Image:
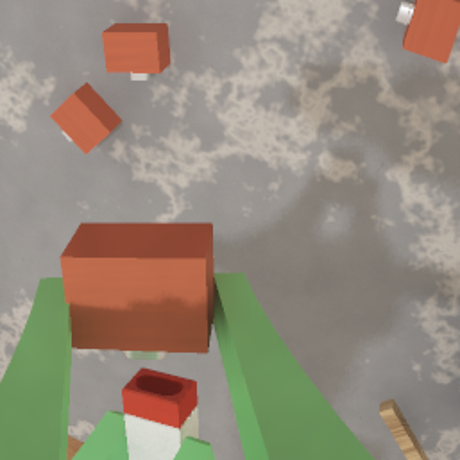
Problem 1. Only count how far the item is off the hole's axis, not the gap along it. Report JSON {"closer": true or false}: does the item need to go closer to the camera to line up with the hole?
{"closer": true}
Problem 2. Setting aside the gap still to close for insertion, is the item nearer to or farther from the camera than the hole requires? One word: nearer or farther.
farther
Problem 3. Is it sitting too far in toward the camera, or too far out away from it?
Too far out away from it
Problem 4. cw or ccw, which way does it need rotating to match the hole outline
cw
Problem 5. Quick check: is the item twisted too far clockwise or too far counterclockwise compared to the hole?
counterclockwise
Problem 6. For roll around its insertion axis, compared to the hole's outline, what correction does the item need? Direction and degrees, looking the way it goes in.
Clockwise 19.3°
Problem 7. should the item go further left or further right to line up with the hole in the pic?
further right
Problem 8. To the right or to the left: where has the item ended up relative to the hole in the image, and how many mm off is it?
To the left, 2.1 mm
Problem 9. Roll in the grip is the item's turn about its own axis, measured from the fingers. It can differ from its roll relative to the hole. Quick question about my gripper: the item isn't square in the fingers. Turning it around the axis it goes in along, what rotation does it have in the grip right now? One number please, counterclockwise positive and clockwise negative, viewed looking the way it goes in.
-12.6°
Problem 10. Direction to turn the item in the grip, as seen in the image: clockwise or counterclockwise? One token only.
counterclockwise
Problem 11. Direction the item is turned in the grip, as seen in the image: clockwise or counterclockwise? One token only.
clockwise
